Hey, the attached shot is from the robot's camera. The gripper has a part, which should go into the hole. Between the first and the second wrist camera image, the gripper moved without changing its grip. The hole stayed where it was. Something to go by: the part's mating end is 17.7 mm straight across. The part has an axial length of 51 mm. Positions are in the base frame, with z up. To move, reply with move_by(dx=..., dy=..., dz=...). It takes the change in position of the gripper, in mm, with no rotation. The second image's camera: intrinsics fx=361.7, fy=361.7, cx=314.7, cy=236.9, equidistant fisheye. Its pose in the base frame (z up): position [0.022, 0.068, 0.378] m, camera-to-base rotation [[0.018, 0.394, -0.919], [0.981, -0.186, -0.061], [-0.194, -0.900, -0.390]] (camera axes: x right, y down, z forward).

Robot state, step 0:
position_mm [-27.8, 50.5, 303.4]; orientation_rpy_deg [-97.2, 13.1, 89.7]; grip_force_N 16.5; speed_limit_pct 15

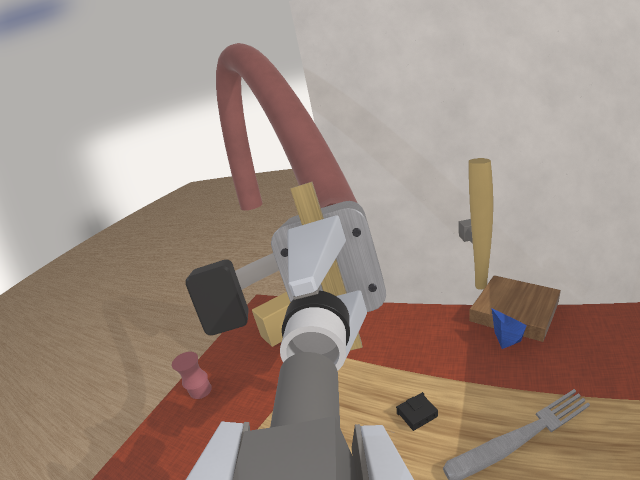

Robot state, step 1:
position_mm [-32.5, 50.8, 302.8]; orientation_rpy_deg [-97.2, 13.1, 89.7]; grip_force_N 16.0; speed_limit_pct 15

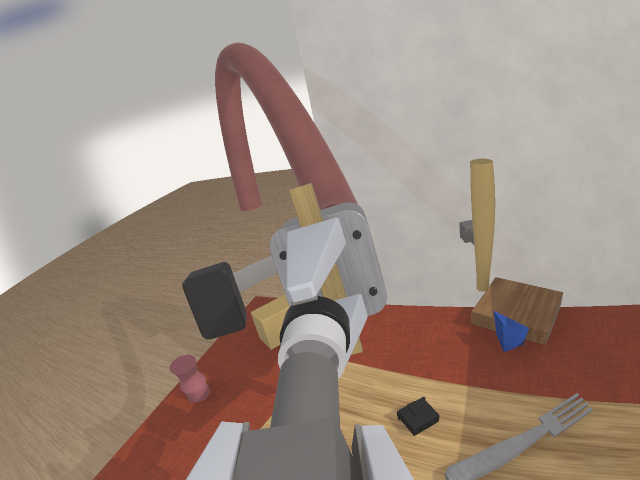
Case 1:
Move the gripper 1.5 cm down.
move_by(dx=0.0, dy=0.0, dz=-15.0)
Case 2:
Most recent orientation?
[-97.2, 13.1, 89.7]
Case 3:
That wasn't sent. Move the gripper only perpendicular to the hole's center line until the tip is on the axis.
move_by(dx=0.2, dy=-0.4, dz=-2.3)
